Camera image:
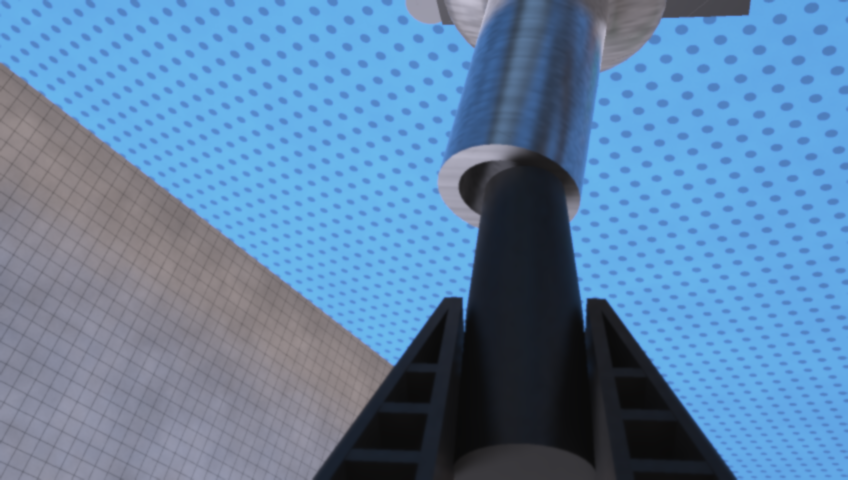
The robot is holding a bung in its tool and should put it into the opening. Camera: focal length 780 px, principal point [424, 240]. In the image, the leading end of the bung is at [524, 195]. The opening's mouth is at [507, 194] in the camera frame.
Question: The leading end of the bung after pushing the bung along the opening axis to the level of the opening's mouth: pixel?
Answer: [526, 183]
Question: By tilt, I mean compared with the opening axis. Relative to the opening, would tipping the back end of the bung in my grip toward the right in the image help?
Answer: No
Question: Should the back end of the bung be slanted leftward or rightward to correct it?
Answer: It should be slanted leftward.
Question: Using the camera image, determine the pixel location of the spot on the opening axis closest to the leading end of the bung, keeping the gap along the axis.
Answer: [505, 206]
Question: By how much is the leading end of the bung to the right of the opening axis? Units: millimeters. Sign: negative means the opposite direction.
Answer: 2.5
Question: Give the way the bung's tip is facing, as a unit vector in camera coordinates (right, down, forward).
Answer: [0.08, -0.76, 0.65]
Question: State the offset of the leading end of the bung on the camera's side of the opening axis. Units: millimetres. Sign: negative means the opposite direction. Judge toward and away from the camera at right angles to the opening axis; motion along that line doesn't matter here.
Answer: 3.6
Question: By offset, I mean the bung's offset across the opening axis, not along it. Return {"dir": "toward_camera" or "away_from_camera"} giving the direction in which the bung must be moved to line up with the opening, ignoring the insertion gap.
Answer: {"dir": "away_from_camera"}
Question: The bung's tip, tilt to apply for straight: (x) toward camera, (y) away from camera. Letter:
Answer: x
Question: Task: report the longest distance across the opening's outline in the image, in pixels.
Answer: 101 px
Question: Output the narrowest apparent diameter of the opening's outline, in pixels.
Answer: 62 px
